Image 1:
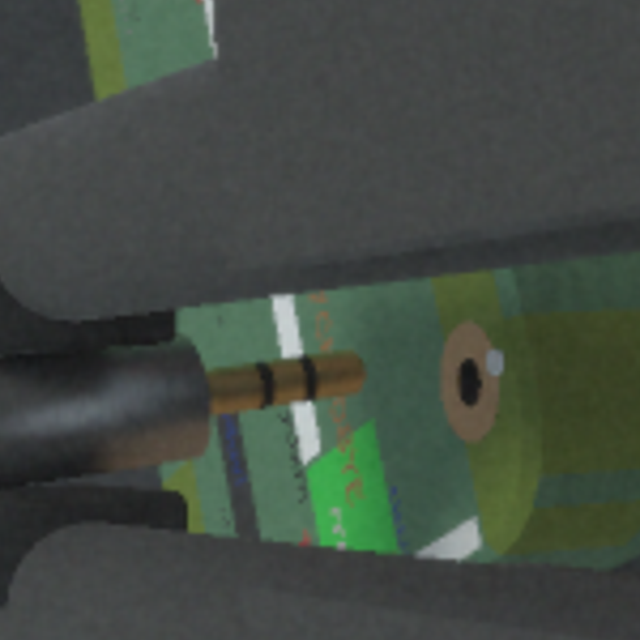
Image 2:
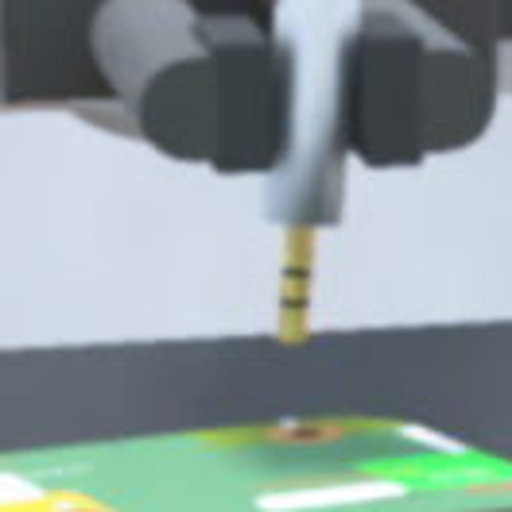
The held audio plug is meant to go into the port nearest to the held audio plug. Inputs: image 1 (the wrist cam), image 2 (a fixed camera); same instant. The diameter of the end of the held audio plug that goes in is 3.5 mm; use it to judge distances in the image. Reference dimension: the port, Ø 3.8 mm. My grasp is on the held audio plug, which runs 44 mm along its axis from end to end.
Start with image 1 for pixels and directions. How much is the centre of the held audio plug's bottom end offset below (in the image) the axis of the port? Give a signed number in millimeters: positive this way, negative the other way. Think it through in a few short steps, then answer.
Tip at (358, 370), port at (469, 382)
Gap along the axis ≈ 10.4 mm
Pushed straight in, it lands at (479, 364)
Its miss has a component of 17.6 px toward the top of the picture
Scale that way ≈ 12.93 px/mm
Offset = 17.6 / 12.93 = 1.4 mm
Answer: -1.4
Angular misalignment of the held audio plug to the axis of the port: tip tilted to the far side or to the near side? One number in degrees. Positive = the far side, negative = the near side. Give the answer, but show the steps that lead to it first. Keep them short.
If it were straight, the held audio plug would be seen about 64° from end-on
It's seen about 65° from end-on
Its rear end leans 65 - 64 = 1° to the far side, so its tip points to the near side
Answer: -1
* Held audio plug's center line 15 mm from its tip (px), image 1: (174, 397)
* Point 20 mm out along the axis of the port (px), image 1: (233, 395)
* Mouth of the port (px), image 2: (305, 433)
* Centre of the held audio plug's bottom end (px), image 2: (291, 341)
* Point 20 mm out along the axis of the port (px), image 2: (304, 259)
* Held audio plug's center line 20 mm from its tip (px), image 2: (305, 166)
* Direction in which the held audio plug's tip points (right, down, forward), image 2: [-0.06, 0.94, 0.32]
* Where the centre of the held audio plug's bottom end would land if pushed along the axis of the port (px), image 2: (292, 430)
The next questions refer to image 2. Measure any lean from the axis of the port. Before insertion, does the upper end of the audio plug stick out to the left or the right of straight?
right
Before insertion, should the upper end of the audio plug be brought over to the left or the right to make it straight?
left
